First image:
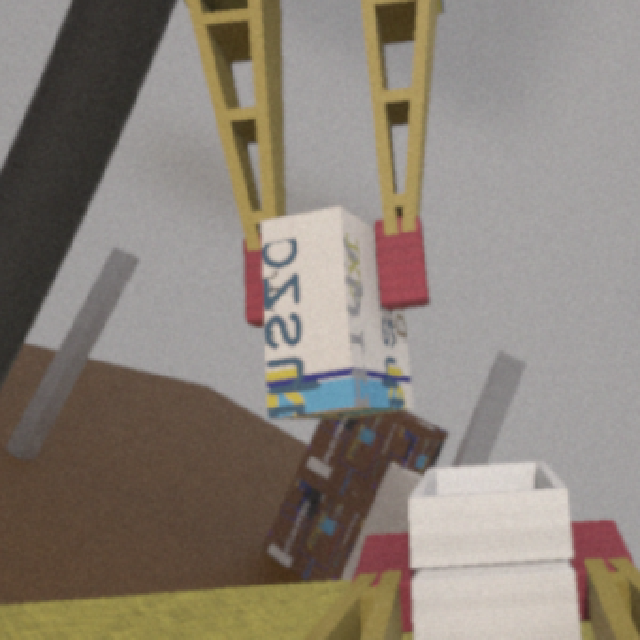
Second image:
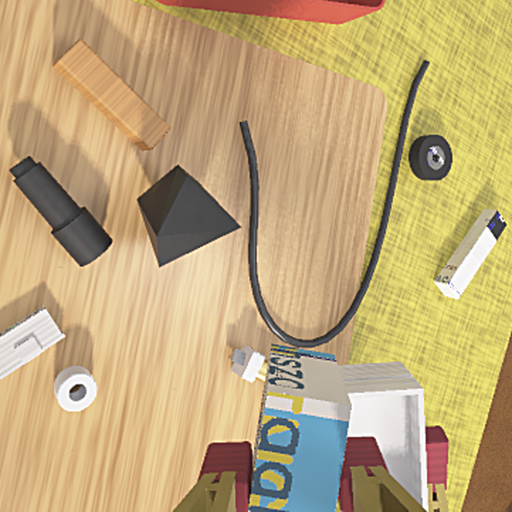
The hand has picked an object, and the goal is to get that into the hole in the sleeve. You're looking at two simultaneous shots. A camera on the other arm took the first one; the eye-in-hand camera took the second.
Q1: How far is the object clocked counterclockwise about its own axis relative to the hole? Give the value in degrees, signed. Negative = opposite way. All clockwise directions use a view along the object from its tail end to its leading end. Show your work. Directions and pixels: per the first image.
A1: Across its leading end, its midline runs from [309, 418] to [387, 407]
Matched to the hole, that would run from [306, 418] to [389, 407]
So it's rolled about 12° clockwise
Answer: -12
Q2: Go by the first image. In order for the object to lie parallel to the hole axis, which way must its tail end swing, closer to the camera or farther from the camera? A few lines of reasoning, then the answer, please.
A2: Leading end at [348, 413]
30 mm back along its center line: [337, 264]
If it were straight, that would be at [345, 261]
The difference has a component of 1.8 px farther from the camera
At about 0.9 px/mm, that's 1.8 / 0.9 = 2.0 mm
Its tail end leans asin(2.0 / 30) = 4° that way, so its leading end points closer to the camera
Answer: Closer
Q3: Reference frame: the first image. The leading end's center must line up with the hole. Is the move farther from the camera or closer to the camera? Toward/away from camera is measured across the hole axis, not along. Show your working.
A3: The first image: leading end at [348, 413], hole at [487, 477]
The second image: leading end at [291, 417], hole at [386, 465]
Let g be the gap along the axis, d the offset away from the first image's camera, and s the offset to the right in the first image
s ≈ -24.5 mm
In the first image it looks 13.2 mm out along the axis: 0.99 g + 0.11 d + 0.01 s = 13.2
In the second image it looks -19.0 mm out along the axis: 0.51 g - 0.82 d + 0.27 s = -19.0
Solving: g = 11.1 mm, d = 22.0 mm
Answer: Closer
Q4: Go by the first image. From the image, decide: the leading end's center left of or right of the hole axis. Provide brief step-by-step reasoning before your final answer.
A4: Leading end at [348, 413], hole at [487, 477]
Gap along the axis ≈ 11.1 mm
Pushed straight in, it lands at [349, 473]
Its miss has a component of 137.0 px left
Scale that way ≈ 5.6 px/mm
Offset = 137.0 / 5.6 = 24.5 mm
Answer: Left
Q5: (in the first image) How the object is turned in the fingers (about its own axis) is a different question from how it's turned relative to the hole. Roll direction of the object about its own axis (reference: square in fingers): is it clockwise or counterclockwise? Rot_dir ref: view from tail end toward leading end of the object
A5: Clockwise
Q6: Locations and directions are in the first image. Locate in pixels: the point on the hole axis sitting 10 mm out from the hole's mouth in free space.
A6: [483, 414]
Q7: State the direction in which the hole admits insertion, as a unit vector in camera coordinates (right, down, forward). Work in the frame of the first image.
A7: [0.06, 0.96, -0.26]
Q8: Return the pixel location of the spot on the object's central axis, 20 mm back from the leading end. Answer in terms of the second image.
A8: [293, 452]
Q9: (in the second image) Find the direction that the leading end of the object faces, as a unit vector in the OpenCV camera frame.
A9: [0.00, 0.06, 1.00]
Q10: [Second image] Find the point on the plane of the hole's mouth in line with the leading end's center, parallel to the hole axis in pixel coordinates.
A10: [288, 399]
